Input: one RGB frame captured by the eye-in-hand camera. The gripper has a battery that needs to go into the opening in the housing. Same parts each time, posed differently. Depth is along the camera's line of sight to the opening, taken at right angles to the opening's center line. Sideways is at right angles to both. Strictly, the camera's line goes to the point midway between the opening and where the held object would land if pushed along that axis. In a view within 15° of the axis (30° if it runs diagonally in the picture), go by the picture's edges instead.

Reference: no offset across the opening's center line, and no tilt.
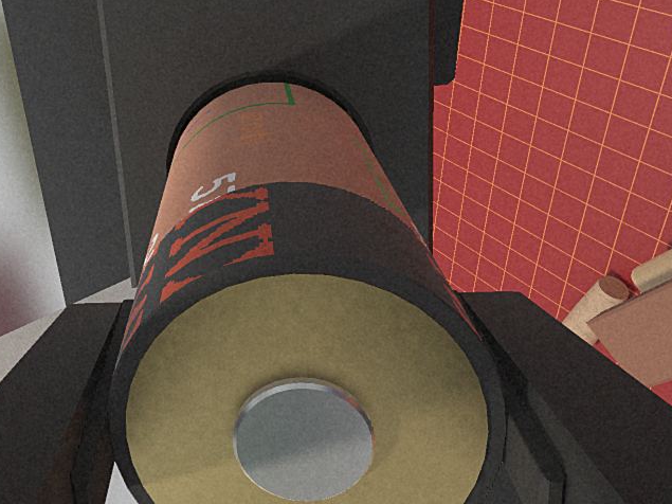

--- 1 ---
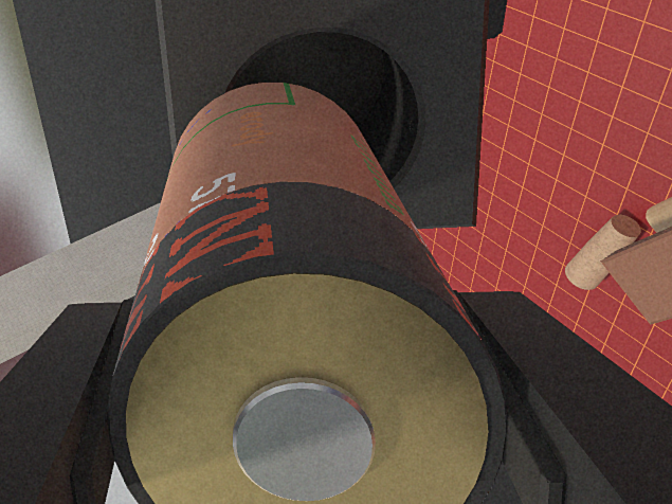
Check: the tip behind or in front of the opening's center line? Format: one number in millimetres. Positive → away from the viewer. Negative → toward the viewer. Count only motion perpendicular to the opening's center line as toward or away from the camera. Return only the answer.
3.8
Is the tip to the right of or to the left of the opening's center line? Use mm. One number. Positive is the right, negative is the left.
-9.9
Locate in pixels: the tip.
(270, 178)
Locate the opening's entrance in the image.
(320, 127)

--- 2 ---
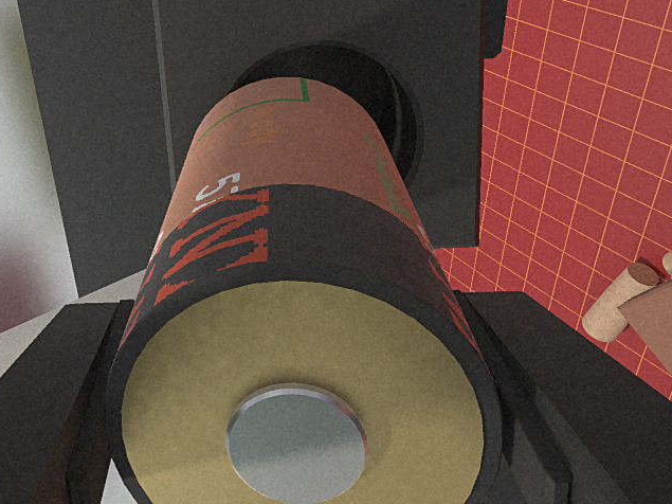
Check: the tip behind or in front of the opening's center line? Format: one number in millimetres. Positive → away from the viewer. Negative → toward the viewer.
2.0
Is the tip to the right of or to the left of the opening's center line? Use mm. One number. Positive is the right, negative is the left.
-6.3
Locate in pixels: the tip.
(286, 173)
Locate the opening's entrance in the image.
(318, 141)

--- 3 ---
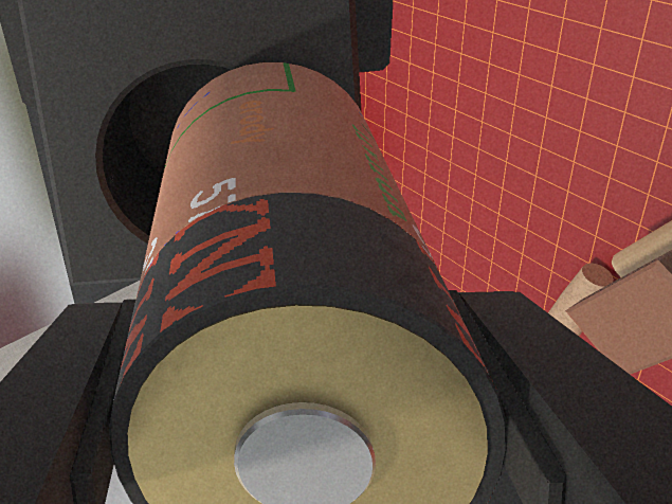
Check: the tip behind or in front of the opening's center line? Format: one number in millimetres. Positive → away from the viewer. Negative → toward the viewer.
-1.7
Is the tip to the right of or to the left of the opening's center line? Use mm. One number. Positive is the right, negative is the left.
11.7
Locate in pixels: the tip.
(269, 157)
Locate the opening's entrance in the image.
(199, 162)

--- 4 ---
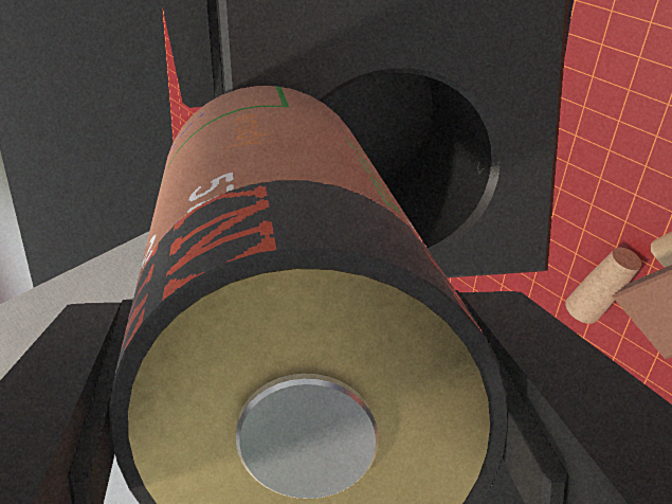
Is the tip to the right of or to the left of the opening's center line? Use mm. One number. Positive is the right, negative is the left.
-19.8
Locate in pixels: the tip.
(263, 181)
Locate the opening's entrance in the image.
(391, 171)

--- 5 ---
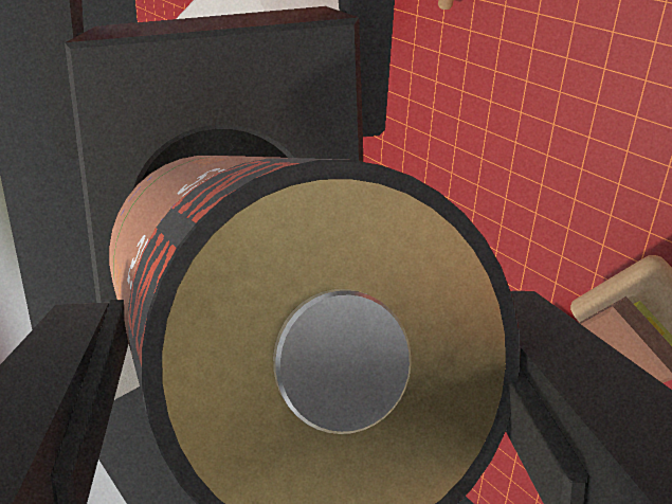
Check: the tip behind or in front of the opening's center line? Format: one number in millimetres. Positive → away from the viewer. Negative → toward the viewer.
0.6
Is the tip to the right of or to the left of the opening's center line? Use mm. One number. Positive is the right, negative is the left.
-2.8
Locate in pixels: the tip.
(206, 252)
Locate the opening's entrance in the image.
(221, 214)

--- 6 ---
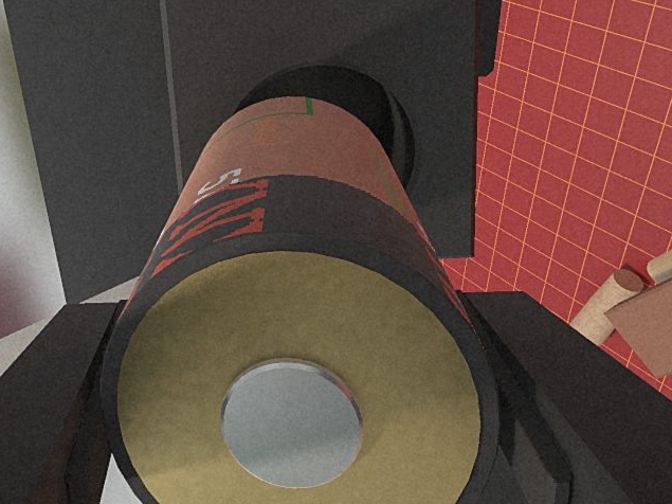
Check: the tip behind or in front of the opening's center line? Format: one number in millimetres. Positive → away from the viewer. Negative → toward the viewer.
0.9
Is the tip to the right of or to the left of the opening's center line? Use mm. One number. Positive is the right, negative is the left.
-6.3
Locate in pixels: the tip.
(292, 193)
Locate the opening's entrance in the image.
(320, 157)
